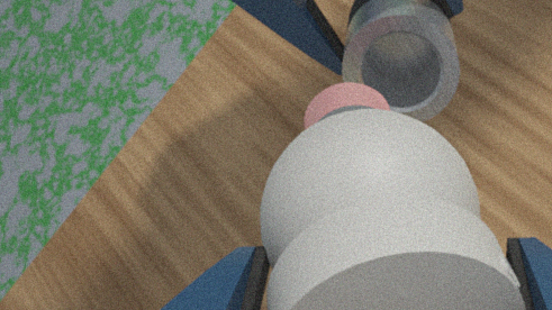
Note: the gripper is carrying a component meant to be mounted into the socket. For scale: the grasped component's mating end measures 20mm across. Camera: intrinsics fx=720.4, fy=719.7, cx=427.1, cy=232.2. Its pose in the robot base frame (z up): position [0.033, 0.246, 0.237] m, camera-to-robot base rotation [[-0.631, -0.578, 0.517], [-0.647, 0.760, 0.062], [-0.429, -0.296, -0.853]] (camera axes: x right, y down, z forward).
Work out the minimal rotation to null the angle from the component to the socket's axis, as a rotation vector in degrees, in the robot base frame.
[2, 10, -5]

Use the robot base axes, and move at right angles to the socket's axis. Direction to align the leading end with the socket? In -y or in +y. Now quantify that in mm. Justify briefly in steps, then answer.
Move right ≈ 12.9 mm, along [-0.61, -0.61, -0.51]
Move away from the camera ≈ 0.8 mm, along [-0.12, 0.70, -0.70]
y: 12.9 × -0.61 + 0.8 × 0.7 = -7.3 mm
Final answer: -y, 7.3 mm

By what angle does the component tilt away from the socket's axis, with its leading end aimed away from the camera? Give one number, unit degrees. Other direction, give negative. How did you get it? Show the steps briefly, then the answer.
If it were straight, the component would be seen about 27° from end-on
It's seen about 32° from end-on
Its rear end leans 32 - 27 = 5° away from the camera, so its leading end points towards the camera
Final answer: -5

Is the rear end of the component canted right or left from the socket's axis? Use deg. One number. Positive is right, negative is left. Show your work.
Leading end at [346, 116]
50 mm back along its center line: [382, 262]
If it were straight, that would be at [332, 245]
The difference has a component of 49.5 px right
At about 5.67 px/mm, that's 49.5 / 5.67 = 8.7 mm
Its rear end leans asin(8.7 / 50) = 10° that way, so its leading end points left
Final answer: 10

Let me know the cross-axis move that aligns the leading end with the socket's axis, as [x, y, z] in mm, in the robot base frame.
[-8.0, -7.3, -7.1]

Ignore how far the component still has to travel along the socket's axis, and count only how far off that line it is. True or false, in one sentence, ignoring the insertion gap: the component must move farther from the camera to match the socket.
True, it must move farther from the camera.

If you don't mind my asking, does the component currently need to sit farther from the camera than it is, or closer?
farther

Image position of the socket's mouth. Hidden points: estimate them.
[401, 73]

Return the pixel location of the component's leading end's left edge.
[308, 118]

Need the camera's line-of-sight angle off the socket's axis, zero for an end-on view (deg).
23°

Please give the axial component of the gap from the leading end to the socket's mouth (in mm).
29.0 mm

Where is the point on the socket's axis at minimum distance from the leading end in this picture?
[402, 122]
